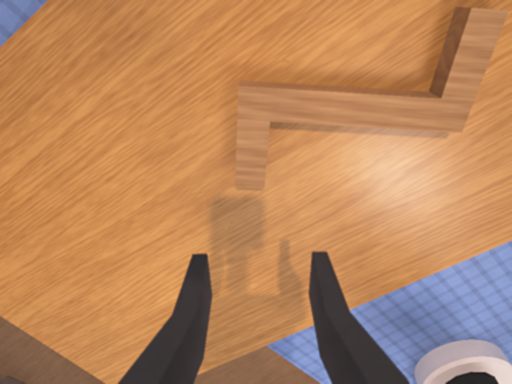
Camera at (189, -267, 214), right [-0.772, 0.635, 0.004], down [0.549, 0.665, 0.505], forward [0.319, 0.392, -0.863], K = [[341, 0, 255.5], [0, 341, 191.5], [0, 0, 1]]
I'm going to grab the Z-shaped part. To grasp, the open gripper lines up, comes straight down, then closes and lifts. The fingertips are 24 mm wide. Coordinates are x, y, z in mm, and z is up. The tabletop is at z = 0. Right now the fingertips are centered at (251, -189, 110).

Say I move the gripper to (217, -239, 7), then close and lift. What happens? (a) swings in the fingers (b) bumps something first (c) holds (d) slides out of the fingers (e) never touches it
b
